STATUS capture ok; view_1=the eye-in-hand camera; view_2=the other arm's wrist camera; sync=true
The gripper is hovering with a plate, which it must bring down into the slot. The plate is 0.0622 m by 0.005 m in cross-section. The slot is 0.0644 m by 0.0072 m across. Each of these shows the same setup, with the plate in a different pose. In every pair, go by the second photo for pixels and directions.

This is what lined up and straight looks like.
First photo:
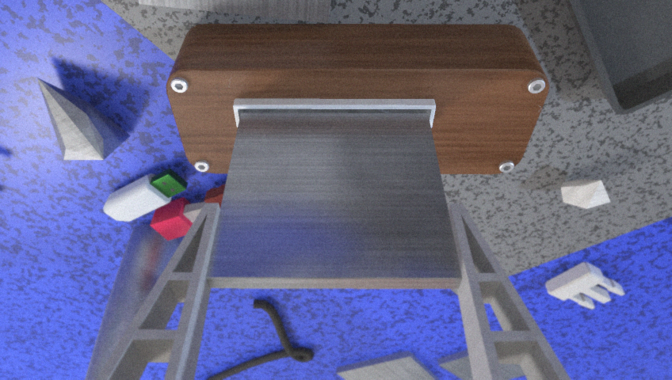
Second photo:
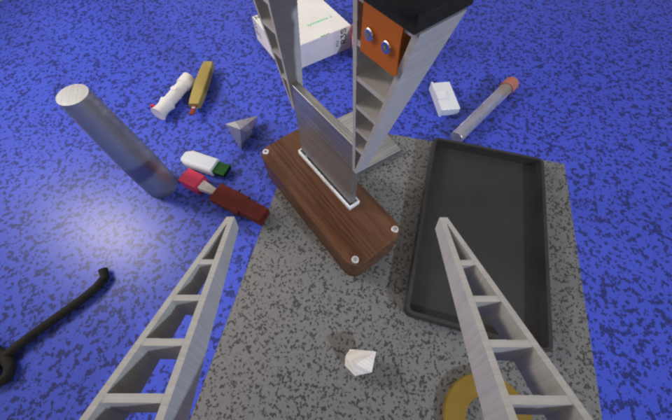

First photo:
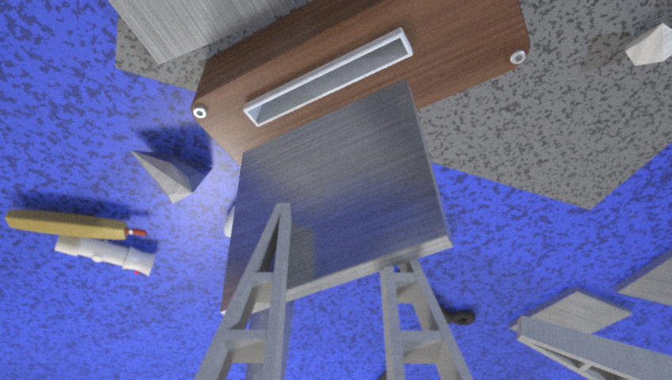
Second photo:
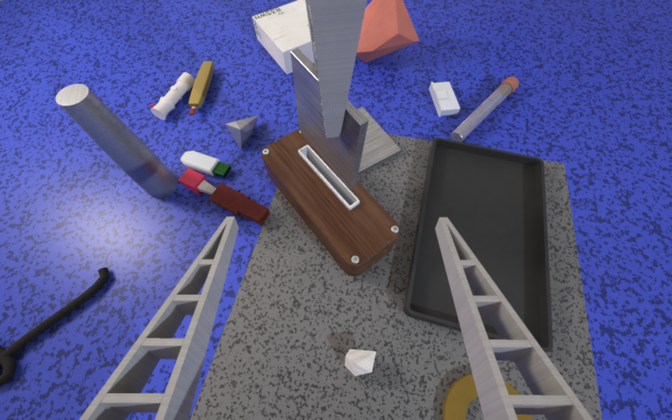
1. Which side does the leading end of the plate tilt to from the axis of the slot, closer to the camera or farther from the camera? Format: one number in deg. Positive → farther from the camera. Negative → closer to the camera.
2.2
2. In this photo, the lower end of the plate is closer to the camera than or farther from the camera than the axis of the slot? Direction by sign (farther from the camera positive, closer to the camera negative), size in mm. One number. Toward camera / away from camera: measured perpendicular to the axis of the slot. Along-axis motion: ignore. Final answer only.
-0.2
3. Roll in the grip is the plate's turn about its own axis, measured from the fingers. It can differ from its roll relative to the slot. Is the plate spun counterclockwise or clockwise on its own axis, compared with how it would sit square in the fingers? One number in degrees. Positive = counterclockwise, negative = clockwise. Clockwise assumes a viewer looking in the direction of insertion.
27.9
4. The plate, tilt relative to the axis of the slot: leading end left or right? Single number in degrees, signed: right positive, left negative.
-2.4
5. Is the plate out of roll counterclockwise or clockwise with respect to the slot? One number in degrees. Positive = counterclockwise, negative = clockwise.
-1.5

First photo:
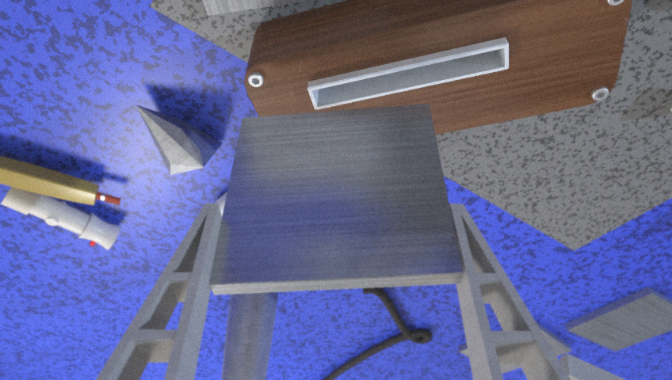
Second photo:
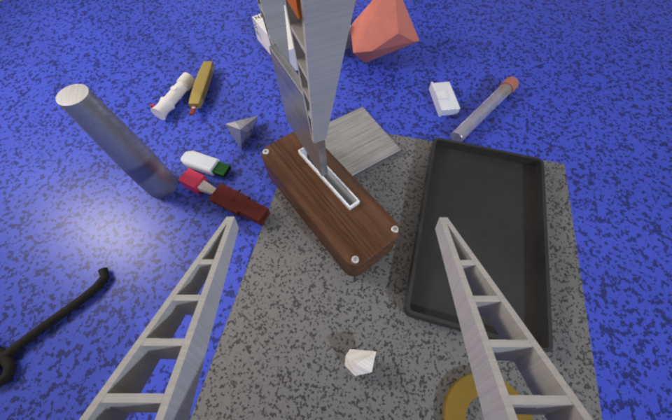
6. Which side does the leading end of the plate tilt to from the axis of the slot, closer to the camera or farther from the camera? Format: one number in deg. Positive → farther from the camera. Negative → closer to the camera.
0.1
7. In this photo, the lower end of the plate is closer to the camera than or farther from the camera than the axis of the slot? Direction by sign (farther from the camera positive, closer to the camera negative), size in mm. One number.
20.9
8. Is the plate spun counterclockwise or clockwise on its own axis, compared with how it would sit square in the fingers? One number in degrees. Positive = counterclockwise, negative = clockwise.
5.9
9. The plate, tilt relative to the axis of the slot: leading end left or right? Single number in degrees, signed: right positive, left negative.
1.3
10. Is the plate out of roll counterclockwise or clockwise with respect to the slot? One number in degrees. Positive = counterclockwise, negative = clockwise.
-9.1

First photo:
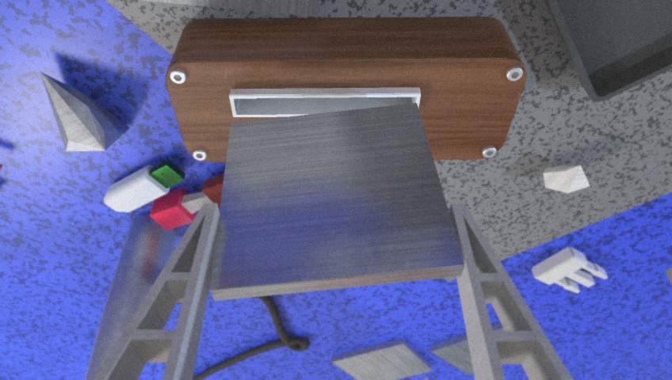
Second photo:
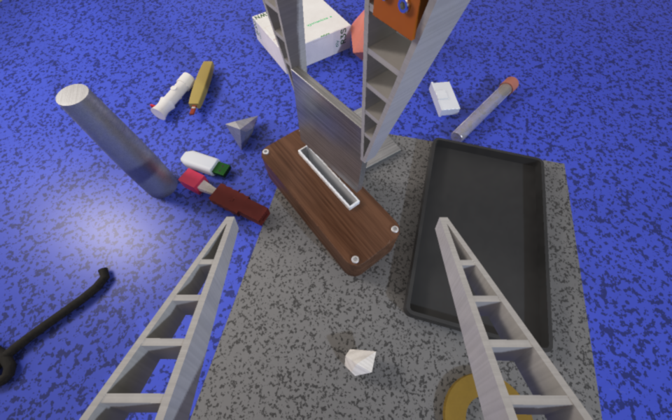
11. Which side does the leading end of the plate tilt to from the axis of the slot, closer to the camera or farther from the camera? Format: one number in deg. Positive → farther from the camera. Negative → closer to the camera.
2.3
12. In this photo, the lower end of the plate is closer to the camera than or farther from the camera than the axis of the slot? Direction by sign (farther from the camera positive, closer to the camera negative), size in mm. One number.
2.1
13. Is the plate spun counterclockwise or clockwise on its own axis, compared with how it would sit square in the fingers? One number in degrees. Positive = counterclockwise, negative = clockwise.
4.9
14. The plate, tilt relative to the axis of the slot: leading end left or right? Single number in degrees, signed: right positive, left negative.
-1.5
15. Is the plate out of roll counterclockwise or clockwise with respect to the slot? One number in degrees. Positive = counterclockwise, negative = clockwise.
4.9

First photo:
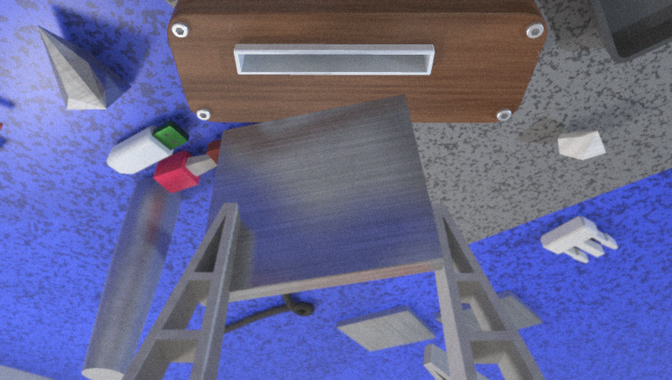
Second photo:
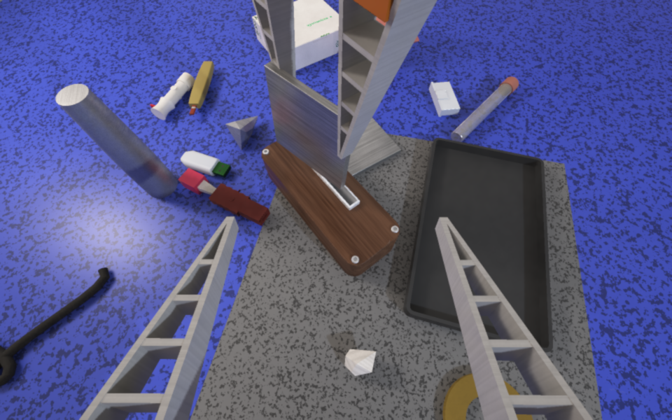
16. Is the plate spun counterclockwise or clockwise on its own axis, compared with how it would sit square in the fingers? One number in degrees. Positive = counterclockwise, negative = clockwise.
12.4
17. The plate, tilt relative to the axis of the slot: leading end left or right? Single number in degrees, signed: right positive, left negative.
-4.3
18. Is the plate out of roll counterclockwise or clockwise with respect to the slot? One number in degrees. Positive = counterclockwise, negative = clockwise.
12.3
